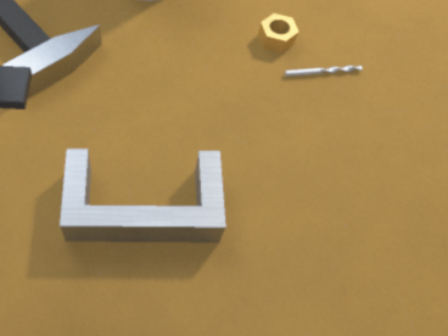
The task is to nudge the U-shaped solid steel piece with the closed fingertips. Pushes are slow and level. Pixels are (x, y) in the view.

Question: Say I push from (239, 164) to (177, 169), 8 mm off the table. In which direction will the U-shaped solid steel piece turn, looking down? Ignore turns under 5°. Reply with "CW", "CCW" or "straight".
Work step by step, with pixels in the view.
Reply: In the view, it goes mostly left.
The center of mass is at (143, 207).
The push's line passes above the center of mass.
Pushing left, above the center of mass, turns it counterclockwise.
Answer: CCW
